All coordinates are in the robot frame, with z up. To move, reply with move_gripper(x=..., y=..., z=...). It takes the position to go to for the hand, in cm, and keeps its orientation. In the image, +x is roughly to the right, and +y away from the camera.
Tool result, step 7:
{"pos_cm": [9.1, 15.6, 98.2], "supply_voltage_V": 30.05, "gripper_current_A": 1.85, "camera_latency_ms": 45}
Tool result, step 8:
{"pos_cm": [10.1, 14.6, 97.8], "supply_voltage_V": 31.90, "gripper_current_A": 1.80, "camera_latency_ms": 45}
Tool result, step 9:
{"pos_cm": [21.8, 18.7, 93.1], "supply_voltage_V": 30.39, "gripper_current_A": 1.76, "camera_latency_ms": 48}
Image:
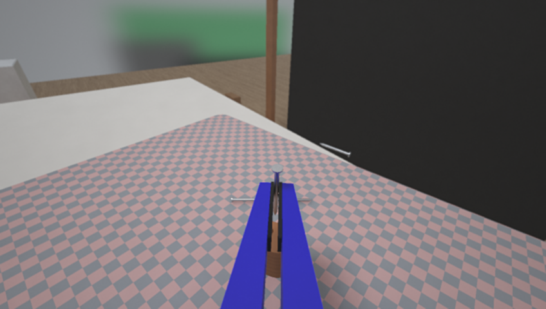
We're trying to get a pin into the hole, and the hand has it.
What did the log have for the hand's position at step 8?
[10.1, 14.6, 97.8]
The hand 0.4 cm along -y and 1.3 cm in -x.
move_gripper(x=20.5, y=18.3, z=93.1)
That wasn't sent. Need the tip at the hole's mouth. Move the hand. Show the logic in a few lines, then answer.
Now at [21.8, 18.7, 93.1]
Move by [-0.3, -0.2, -1.2]
x: 21.8 - 0.3 = 21.5
y: 18.7 - 0.2 = 18.5
z: 93.1 - 1.2 = 91.9
Answer: move_gripper(x=21.5, y=18.5, z=91.9)
